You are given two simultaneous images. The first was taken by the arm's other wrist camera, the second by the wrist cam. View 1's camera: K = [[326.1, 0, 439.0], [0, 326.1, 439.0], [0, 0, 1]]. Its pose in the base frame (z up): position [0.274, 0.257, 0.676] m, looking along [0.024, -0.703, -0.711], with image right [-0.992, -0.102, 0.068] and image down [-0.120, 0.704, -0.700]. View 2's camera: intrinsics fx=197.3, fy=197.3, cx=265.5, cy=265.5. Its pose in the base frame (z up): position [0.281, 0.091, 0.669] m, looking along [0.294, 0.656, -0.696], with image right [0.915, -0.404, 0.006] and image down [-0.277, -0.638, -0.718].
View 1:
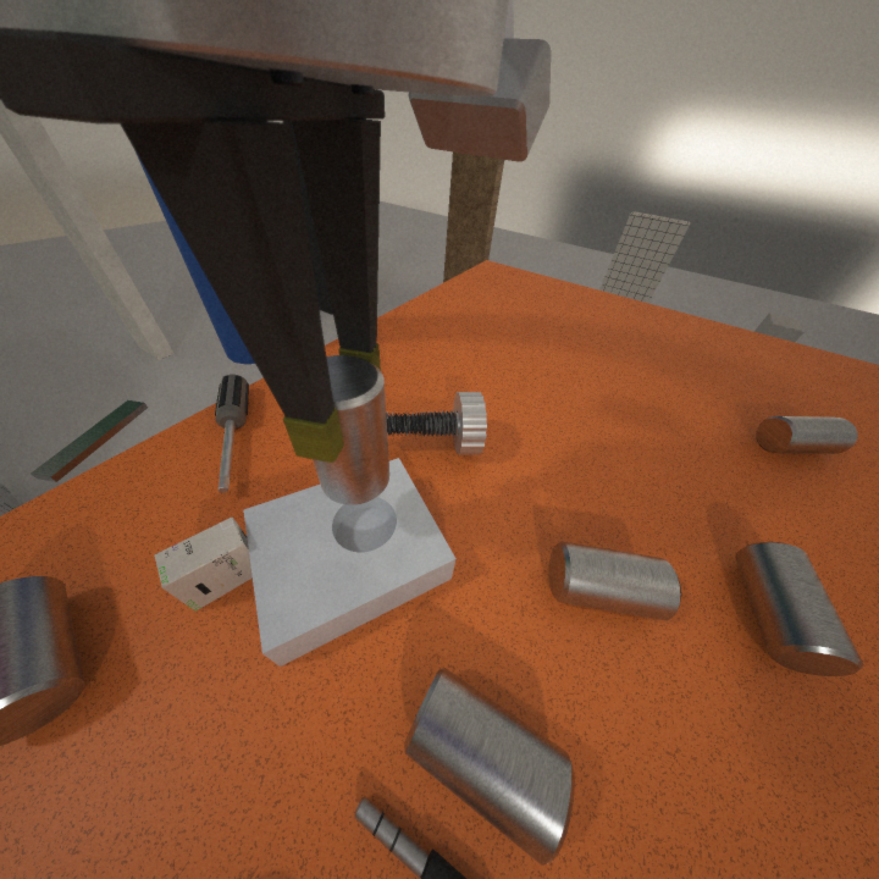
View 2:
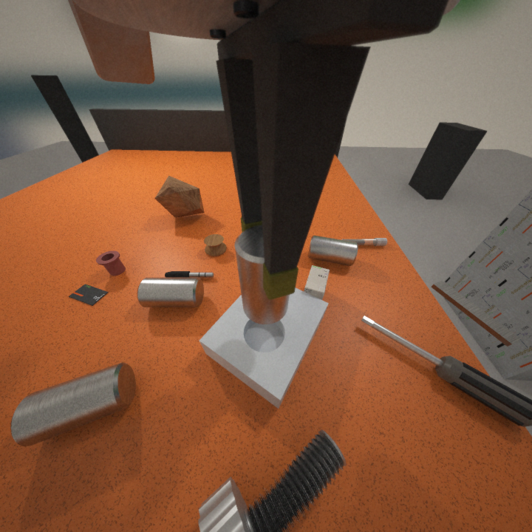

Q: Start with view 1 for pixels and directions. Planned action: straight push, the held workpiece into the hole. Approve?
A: Yes. It's lined up and straight, so slide it straight in.

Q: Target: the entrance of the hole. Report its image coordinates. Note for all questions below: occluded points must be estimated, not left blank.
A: (364, 522)

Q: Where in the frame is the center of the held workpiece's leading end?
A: (356, 478)

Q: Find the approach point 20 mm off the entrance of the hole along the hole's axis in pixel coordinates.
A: (361, 502)

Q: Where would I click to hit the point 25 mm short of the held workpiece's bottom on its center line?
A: (349, 442)

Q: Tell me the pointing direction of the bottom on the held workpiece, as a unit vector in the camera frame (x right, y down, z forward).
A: [-0.07, 0.70, 0.71]

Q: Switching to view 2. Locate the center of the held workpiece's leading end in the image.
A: (265, 305)

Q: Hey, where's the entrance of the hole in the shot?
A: (264, 331)

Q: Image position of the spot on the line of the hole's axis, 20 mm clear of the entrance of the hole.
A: (264, 319)

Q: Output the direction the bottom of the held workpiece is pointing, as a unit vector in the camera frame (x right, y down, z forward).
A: [0.00, 0.72, 0.69]

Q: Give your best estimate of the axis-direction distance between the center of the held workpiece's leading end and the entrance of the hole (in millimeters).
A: 38

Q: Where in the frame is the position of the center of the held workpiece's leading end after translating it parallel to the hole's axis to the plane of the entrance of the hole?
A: (265, 331)

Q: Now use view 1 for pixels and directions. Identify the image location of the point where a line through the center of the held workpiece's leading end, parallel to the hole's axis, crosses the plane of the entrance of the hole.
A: (364, 521)
